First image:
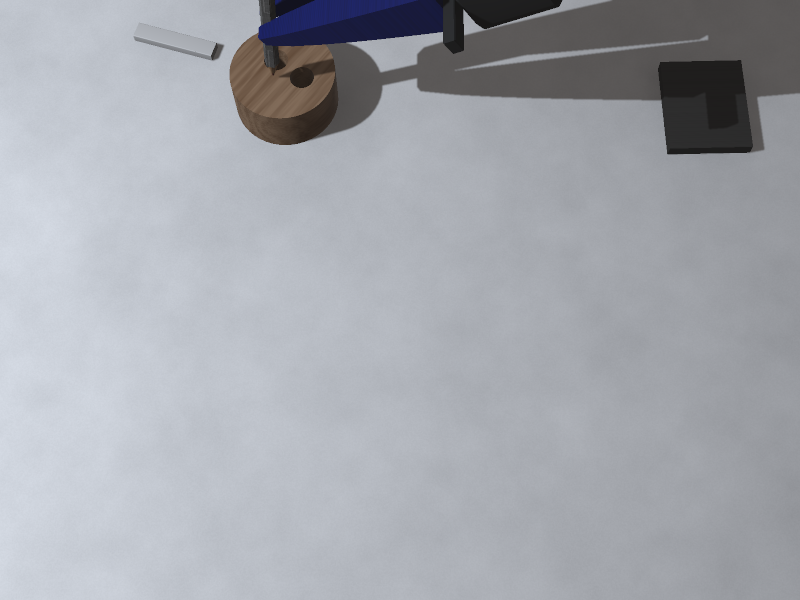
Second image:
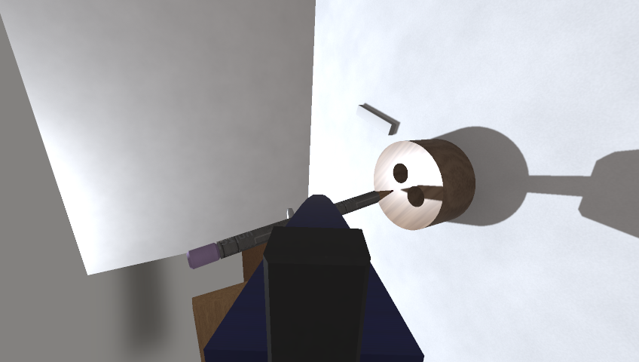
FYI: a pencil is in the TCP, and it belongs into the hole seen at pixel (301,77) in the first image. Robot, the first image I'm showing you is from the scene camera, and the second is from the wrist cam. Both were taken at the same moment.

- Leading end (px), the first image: (273, 74)
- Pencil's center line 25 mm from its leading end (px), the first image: (271, 52)
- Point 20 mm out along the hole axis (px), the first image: (298, 56)
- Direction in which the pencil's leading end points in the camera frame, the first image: [-0.06, 0.28, 0.96]
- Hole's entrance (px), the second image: (415, 196)
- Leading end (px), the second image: (393, 190)
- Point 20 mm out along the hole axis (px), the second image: (390, 201)
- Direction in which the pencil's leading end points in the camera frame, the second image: [0.85, -0.22, 0.49]
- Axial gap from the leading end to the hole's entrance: 3.7 mm
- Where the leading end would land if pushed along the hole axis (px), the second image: (397, 189)
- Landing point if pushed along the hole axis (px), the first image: (274, 78)
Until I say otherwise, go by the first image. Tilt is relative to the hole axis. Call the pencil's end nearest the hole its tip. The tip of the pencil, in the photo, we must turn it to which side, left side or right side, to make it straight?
right
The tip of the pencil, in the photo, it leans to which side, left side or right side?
left
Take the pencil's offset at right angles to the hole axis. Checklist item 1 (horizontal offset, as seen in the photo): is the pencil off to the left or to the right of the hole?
Left
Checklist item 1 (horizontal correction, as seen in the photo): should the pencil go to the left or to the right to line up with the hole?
Right
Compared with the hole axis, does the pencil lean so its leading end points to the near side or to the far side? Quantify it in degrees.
6 degrees to the far side
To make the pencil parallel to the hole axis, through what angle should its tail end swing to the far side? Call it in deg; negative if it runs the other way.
6
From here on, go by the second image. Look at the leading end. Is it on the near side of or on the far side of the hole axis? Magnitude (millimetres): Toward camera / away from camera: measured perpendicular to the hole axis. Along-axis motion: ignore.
13.4 mm to the far side
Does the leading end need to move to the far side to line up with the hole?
No
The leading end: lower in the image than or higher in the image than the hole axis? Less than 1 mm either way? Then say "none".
Higher
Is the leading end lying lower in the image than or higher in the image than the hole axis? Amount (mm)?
6.2 mm higher
